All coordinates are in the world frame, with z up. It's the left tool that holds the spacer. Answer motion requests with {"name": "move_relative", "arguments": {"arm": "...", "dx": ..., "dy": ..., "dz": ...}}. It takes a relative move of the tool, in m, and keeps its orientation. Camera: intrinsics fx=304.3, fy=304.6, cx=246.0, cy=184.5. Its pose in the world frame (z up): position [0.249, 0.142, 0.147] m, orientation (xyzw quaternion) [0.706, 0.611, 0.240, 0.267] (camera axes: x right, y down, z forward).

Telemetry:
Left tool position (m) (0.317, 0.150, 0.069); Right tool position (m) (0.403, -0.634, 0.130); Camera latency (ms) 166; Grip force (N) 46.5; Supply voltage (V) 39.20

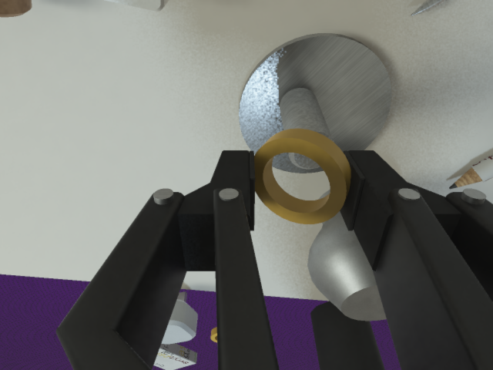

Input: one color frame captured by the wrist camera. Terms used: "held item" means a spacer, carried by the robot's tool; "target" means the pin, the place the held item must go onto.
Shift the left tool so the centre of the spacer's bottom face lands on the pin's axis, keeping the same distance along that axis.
{"name": "move_relative", "arguments": {"arm": "left", "dx": 0.011, "dy": 0.007, "dz": 0.000}}
